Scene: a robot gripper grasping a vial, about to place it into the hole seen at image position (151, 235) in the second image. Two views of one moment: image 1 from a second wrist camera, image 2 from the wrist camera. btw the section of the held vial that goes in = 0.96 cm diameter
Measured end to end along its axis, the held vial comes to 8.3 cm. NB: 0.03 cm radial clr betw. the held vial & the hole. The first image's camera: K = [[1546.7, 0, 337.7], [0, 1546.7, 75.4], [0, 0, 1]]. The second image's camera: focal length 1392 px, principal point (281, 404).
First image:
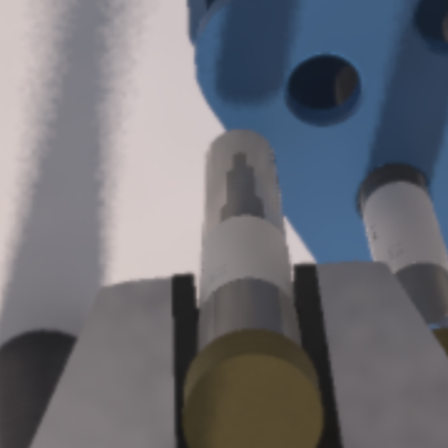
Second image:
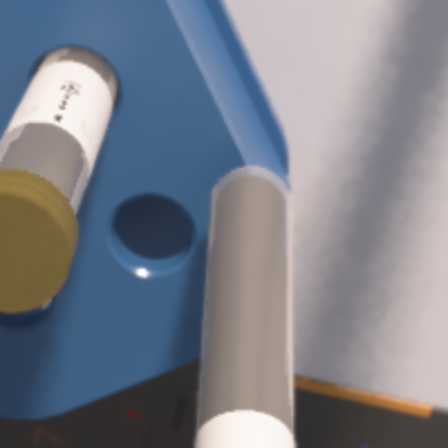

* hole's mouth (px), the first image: (324, 89)
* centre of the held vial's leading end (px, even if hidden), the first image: (240, 161)
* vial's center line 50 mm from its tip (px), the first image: (246, 286)
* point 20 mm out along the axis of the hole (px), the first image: (340, 160)
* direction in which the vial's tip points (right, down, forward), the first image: [-0.07, -0.20, 0.98]
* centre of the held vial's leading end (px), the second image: (251, 196)
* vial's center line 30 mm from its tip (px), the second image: (246, 369)
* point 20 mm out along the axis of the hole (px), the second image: (136, 307)
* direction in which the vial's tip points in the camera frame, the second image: [0.00, -0.70, 0.71]
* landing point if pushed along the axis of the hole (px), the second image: (252, 183)
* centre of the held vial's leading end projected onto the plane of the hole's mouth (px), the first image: (238, 146)

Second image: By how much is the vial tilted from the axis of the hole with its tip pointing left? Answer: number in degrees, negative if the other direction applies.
3

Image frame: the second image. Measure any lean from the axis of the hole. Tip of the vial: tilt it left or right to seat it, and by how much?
Right by 3°

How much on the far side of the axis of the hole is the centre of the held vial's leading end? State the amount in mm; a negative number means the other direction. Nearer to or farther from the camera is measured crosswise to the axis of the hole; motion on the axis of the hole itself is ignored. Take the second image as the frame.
-9

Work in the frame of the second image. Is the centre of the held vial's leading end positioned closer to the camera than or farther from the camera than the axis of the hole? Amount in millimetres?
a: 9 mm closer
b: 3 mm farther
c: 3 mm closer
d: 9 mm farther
a

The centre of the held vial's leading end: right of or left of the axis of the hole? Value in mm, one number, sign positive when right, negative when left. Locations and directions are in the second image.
11

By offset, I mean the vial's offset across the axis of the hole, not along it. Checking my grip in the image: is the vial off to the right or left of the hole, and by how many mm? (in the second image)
Right, 11 mm

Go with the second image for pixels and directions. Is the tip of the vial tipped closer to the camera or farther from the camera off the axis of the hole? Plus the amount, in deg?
closer, 14°

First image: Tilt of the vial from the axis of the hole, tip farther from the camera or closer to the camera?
farther

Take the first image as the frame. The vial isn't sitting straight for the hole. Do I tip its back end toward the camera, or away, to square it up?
Away
